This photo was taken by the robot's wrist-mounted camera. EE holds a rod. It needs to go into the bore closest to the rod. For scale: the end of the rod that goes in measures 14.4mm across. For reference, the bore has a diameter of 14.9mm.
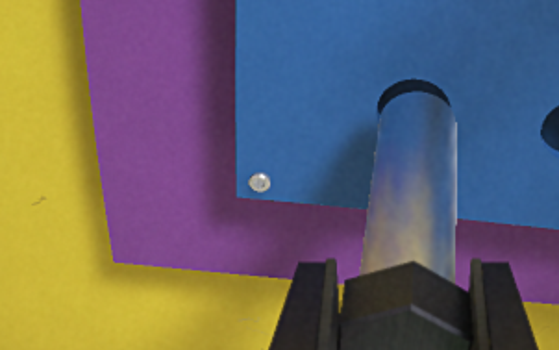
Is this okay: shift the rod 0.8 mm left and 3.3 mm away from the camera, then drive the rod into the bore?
Not yet. Tilt the rod's tail end 2° towards the camera, pivoting on its tip. Then make that move, and guide it straight in.
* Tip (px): [417, 124]
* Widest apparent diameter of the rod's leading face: 76 px
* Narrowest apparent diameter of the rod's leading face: 63 px
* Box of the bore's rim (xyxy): [376, 79, 450, 142]
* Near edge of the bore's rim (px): [414, 79]
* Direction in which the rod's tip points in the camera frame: [0.05, -0.71, 0.70]
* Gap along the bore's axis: 10.3 mm
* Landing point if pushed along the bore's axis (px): [417, 97]
